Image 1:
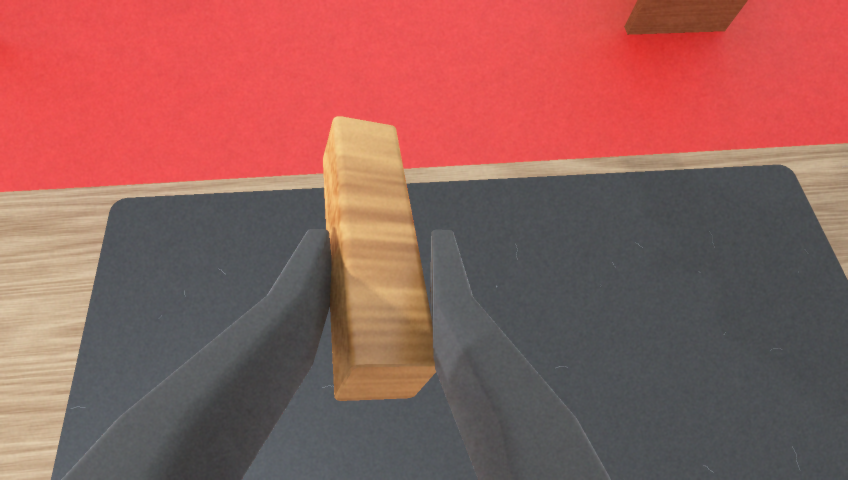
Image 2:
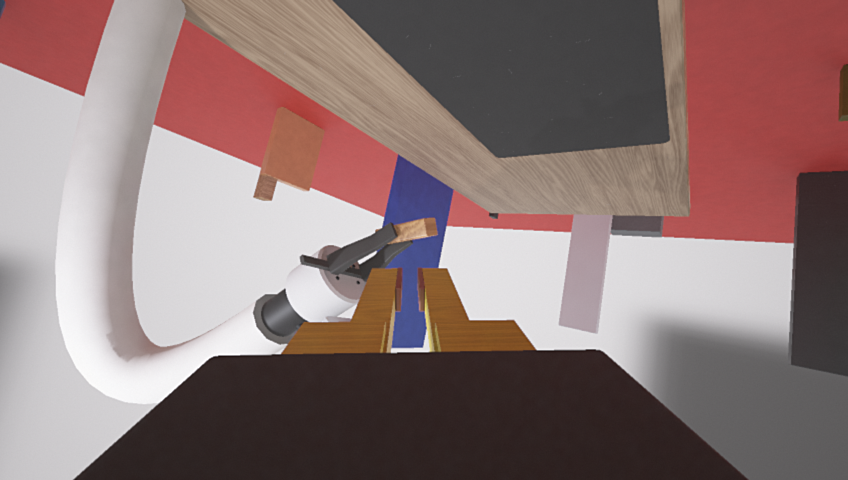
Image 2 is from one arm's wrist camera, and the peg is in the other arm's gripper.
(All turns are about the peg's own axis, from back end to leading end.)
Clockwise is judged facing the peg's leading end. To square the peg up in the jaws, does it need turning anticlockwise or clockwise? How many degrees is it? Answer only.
Clockwise, 19°

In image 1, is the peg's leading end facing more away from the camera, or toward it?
Away
